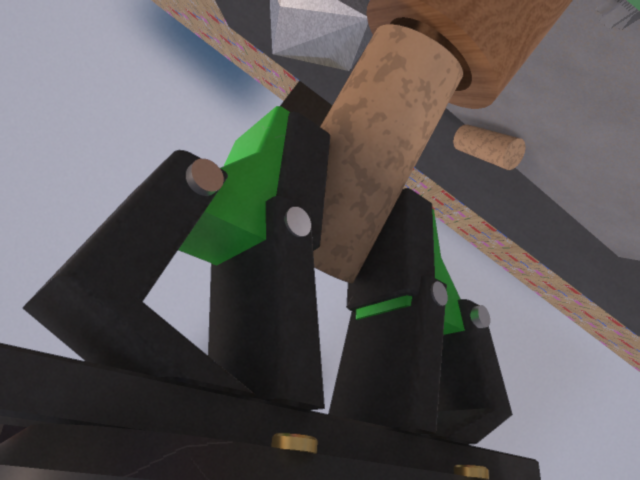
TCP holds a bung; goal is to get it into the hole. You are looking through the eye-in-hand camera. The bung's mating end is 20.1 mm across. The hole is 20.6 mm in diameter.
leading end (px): (418, 55)
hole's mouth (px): (429, 56)
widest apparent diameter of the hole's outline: 102 px
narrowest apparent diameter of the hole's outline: 45 px
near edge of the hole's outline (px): (444, 36)
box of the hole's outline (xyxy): [388, 17, 472, 90]
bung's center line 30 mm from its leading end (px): (343, 190)
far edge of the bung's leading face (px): (407, 68)
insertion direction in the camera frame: [0.61, -0.79, -0.02]
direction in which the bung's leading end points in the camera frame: [0.48, -0.87, -0.07]
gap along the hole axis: 2.9 mm
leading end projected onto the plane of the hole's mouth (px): (427, 43)
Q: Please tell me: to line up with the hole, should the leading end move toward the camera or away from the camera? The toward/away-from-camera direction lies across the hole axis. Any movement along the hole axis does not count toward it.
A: away
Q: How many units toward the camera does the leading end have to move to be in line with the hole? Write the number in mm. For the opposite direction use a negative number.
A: -4.0
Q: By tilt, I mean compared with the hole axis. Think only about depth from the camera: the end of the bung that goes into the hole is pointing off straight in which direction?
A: Toward the camera
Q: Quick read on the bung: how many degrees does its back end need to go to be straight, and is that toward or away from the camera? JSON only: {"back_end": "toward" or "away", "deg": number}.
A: {"back_end": "toward", "deg": 2}
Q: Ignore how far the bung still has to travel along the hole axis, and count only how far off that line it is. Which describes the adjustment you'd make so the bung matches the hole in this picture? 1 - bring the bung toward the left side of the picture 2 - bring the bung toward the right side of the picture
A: 2
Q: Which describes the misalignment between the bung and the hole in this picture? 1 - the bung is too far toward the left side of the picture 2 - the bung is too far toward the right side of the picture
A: 1
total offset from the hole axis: 4.4 mm
